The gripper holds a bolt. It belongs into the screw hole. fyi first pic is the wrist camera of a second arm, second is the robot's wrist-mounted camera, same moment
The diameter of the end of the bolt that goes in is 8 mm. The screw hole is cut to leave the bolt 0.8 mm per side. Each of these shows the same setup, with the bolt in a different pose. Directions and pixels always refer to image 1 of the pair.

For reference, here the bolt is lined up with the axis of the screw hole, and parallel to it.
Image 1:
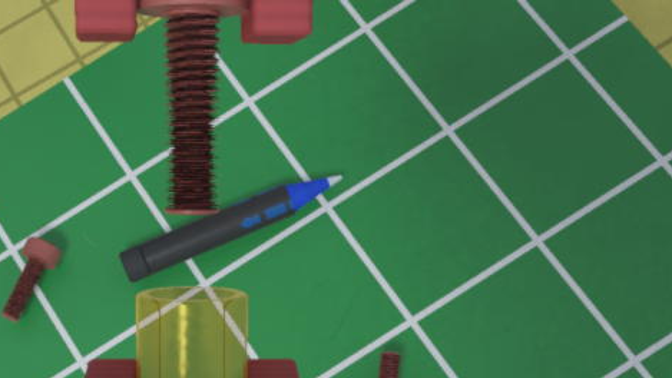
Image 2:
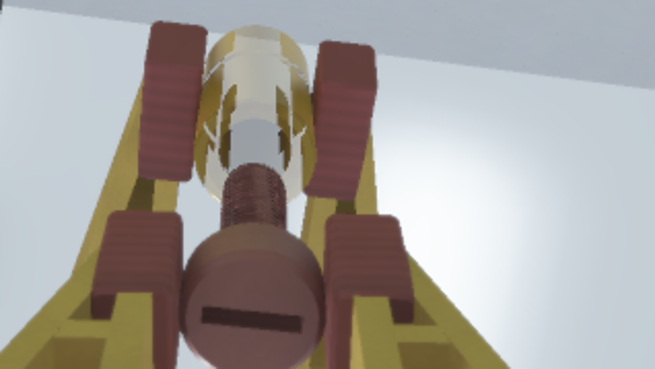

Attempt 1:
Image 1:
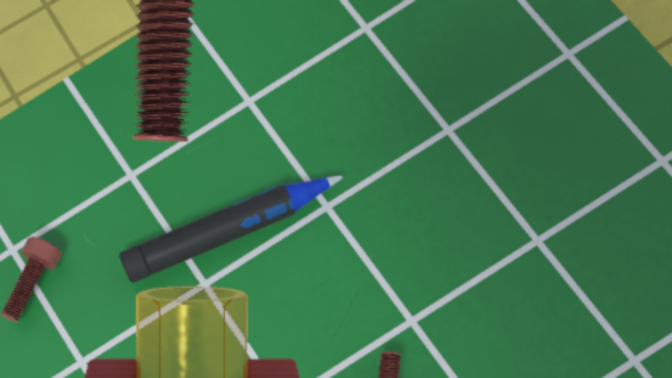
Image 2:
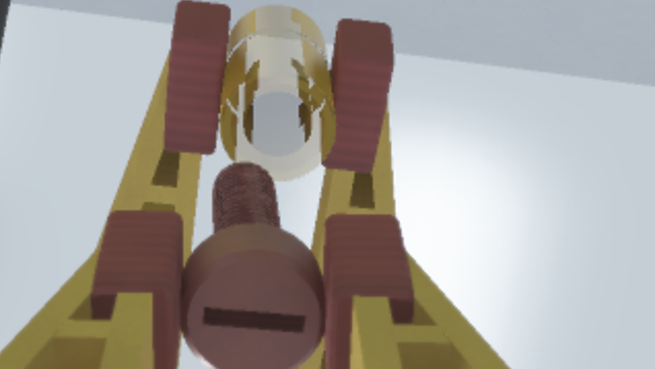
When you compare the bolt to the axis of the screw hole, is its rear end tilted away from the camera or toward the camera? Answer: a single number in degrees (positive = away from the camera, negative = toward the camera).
0.0
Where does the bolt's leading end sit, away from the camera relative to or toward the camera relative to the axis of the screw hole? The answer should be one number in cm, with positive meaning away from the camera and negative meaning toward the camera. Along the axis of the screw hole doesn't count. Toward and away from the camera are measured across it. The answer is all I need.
-0.06
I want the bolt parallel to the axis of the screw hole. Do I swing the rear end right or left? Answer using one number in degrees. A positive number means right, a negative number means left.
-2.5
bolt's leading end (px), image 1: (160, 140)
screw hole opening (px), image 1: (191, 293)
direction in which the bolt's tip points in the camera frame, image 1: [-0.04, 0.97, 0.23]
